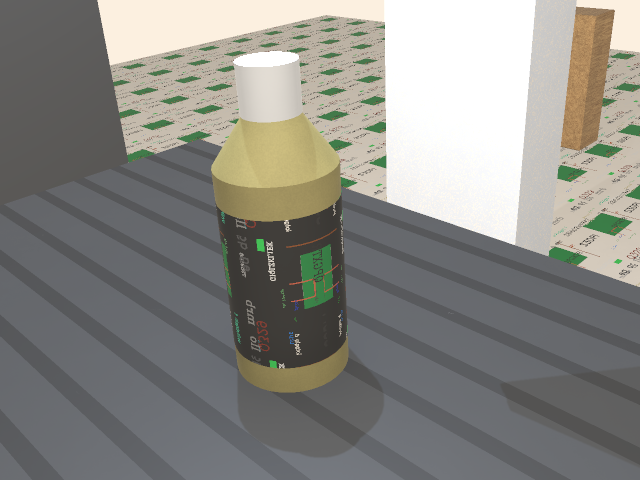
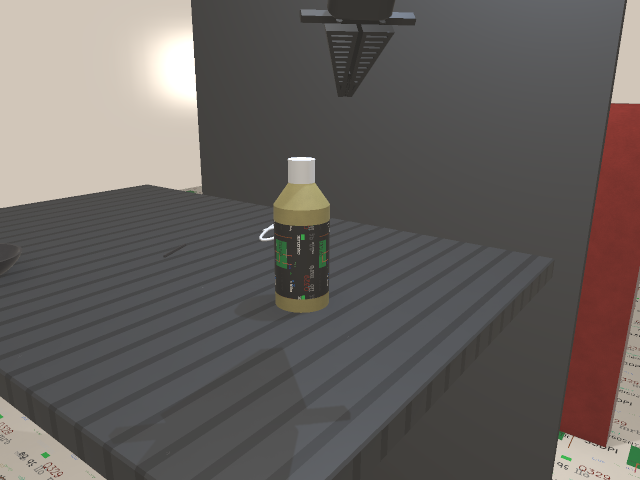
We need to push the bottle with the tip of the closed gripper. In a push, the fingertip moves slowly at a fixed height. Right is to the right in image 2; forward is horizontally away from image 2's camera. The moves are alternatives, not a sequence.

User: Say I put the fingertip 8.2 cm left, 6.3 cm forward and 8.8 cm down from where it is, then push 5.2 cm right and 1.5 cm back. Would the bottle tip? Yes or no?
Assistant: Yes

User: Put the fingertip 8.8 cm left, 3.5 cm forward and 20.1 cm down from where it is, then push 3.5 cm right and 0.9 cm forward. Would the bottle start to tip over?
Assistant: No.

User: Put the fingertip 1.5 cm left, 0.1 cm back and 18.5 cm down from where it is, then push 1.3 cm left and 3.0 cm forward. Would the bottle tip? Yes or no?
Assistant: No

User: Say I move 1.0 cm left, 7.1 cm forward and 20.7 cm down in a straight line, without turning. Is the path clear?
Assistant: No.

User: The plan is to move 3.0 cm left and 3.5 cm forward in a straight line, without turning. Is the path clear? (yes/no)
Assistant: yes
